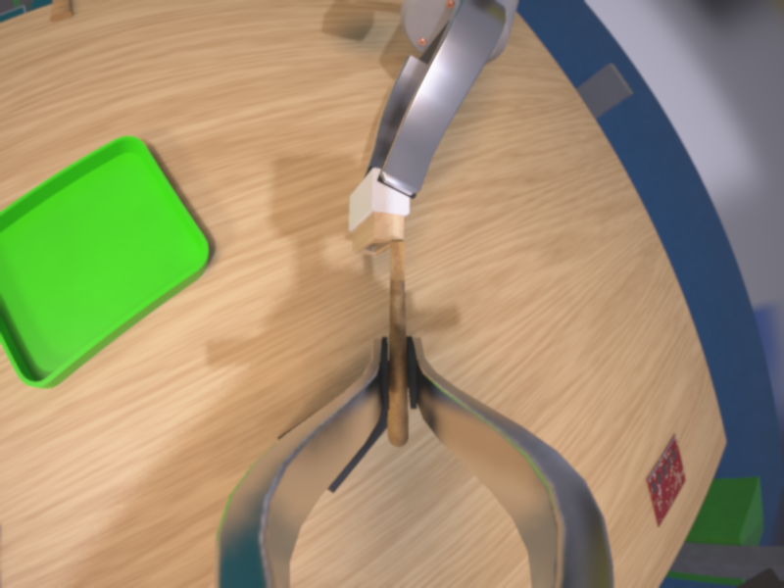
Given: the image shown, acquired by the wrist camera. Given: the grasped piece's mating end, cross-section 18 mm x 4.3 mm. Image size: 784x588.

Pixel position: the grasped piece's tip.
[397, 240]
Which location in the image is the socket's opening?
[376, 247]
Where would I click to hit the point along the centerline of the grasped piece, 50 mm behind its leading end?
[398, 384]
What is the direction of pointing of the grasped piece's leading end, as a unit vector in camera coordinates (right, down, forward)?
[-0.01, -0.98, -0.18]
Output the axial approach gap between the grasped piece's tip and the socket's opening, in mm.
4.0 mm
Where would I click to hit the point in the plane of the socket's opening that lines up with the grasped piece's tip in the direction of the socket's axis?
[397, 228]
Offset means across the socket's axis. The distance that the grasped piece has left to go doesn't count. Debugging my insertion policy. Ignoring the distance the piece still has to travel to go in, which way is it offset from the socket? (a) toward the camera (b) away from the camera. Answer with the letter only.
a
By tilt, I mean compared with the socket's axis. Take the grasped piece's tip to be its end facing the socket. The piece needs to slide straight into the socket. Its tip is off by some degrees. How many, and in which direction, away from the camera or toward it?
17 degrees, toward the camera.
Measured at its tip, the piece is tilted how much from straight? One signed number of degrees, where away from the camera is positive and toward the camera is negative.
-17°
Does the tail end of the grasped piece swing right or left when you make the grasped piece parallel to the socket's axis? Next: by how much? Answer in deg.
left, 1°
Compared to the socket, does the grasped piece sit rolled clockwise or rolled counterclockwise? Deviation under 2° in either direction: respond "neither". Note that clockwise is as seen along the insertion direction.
counterclockwise
